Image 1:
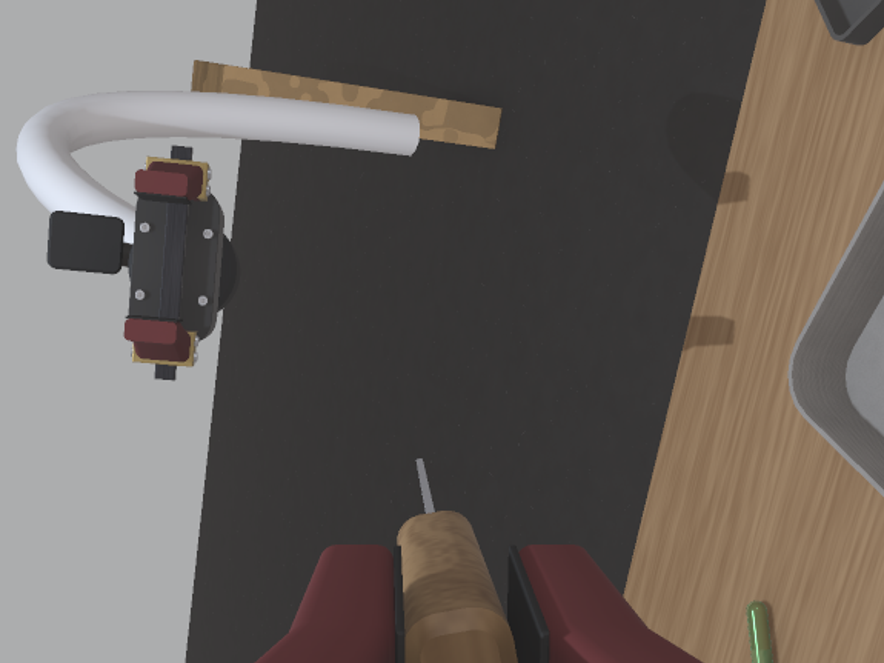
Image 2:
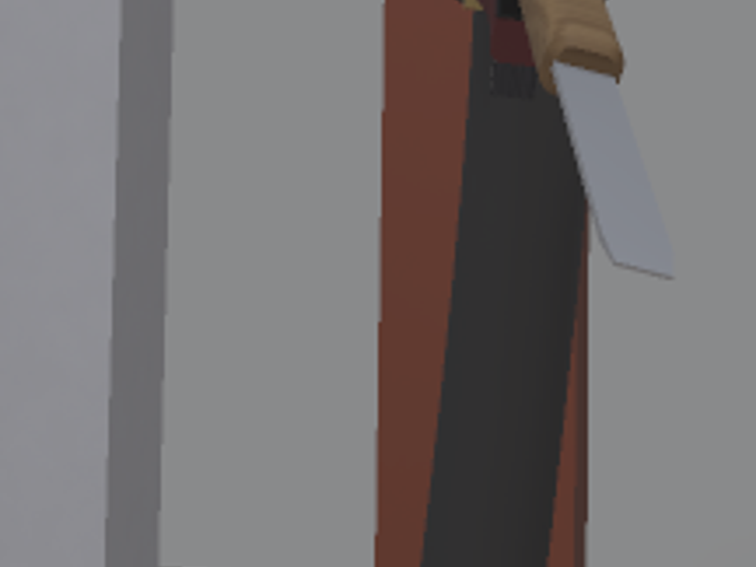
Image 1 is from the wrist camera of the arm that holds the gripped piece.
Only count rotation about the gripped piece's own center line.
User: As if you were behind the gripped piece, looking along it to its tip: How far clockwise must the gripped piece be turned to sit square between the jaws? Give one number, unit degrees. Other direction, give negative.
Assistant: 10
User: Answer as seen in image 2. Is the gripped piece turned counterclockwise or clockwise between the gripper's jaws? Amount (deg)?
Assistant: Clockwise, 10°
